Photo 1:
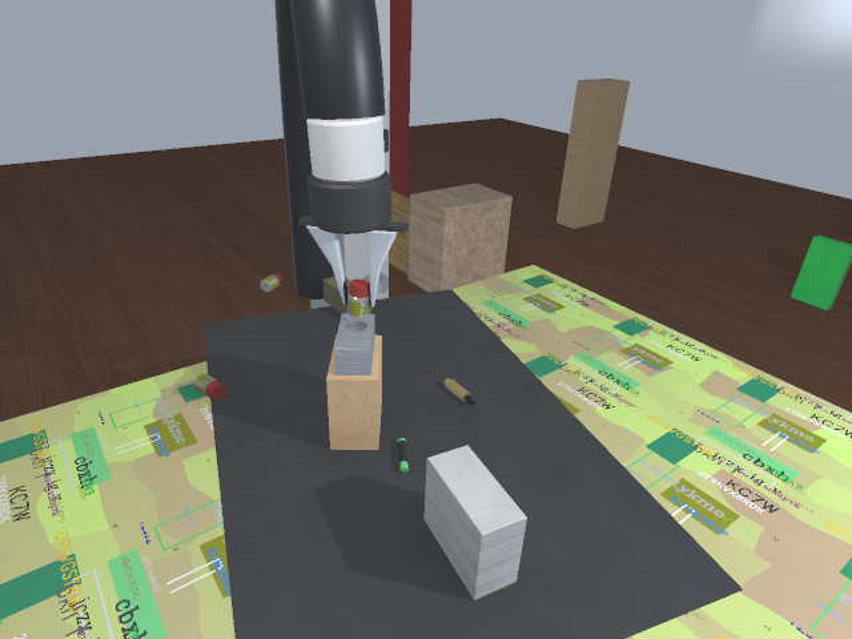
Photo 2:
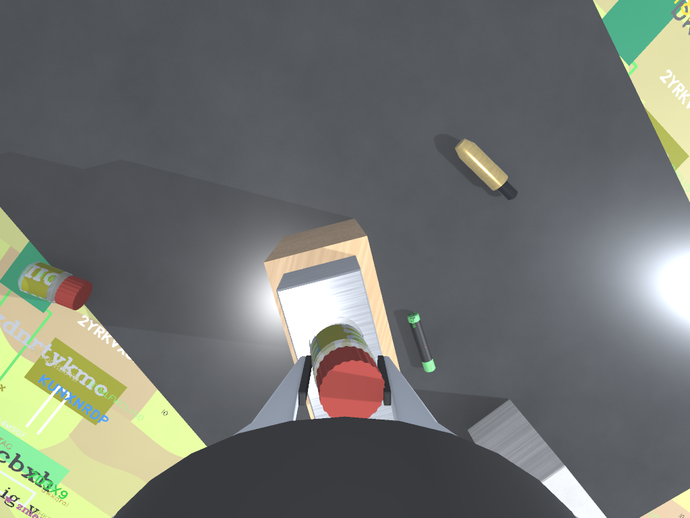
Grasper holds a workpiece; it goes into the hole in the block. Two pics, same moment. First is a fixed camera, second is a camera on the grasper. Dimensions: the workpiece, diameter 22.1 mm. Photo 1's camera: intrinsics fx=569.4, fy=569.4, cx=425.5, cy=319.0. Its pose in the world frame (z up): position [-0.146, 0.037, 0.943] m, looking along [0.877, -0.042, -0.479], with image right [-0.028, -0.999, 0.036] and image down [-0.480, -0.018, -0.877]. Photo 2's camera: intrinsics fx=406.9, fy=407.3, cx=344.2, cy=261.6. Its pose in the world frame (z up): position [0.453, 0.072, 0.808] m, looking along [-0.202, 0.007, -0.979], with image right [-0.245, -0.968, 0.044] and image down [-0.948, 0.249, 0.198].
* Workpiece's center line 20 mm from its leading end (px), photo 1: [358, 298]
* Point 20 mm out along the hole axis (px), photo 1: [355, 309]

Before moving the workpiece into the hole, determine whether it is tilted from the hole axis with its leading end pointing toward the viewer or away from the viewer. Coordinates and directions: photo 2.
Away

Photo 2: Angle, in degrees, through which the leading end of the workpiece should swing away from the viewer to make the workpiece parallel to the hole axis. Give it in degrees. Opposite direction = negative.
-2
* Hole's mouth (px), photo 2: [336, 342]
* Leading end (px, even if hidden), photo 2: [337, 347]
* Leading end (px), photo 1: [356, 314]
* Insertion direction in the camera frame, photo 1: [-0.04, 0.88, 0.48]
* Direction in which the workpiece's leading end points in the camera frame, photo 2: [-0.15, -0.16, 0.98]
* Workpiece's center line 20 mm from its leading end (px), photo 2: [344, 368]
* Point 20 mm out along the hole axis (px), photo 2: [337, 362]
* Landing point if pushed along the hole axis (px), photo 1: [357, 325]
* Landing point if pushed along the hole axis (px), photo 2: [336, 336]
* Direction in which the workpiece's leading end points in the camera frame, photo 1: [-0.14, 0.87, 0.47]

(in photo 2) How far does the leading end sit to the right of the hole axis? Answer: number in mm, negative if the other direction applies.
0.2

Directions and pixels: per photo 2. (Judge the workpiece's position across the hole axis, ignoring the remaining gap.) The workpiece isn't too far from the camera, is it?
No, it isn't.

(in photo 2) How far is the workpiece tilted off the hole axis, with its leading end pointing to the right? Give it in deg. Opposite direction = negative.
-6

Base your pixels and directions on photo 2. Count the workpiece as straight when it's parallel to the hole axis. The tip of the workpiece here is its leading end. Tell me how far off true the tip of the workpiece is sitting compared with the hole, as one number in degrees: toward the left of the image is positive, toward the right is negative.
6°
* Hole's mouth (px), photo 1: [356, 326]
